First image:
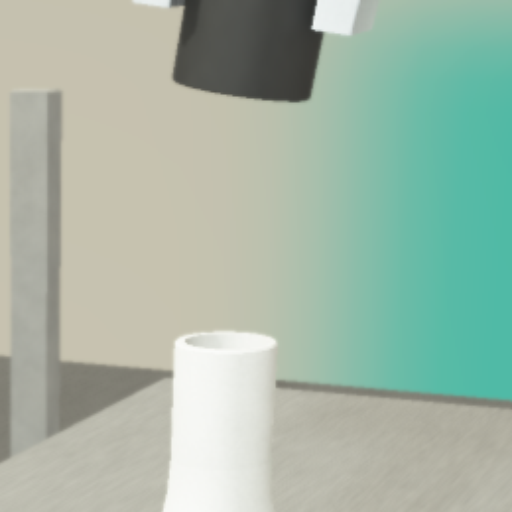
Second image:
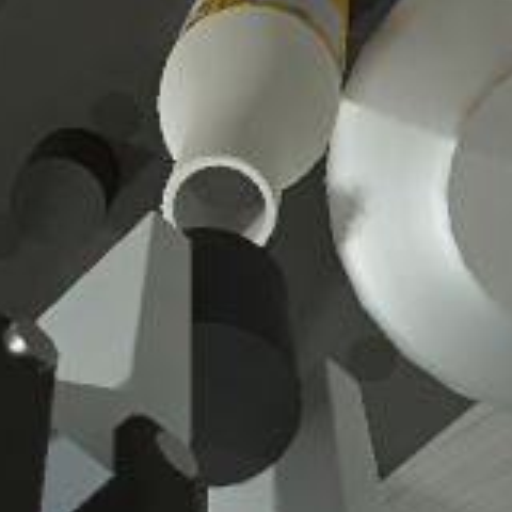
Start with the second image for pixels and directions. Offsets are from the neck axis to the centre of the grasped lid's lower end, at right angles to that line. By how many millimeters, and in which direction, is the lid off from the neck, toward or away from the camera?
1.5 mm toward the camera

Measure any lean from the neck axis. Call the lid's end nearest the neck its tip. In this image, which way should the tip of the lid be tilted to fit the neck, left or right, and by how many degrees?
Right, 7 degrees

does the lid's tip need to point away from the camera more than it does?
yes

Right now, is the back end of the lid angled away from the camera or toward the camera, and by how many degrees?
Away from the camera, 5 degrees

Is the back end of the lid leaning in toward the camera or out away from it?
away

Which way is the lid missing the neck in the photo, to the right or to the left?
It's missing it to the right.

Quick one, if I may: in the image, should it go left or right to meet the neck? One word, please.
left

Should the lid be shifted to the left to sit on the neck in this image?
Yes
